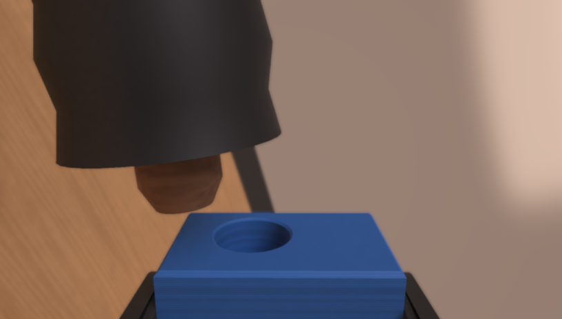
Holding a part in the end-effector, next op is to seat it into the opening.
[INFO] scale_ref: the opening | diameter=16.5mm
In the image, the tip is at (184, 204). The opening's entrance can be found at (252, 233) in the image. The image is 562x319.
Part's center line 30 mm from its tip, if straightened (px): (174, 39)
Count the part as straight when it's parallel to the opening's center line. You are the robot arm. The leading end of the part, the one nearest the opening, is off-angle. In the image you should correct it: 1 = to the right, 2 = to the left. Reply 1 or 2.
2
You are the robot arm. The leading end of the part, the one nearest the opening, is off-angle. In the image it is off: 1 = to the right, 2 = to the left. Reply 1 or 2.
1
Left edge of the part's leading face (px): (155, 208)
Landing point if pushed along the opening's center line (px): (187, 252)
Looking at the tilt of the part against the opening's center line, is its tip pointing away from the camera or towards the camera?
Towards
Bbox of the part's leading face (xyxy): [155, 195, 213, 214]
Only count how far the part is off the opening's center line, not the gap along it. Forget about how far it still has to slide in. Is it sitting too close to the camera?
Yes
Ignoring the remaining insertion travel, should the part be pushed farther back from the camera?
Yes.
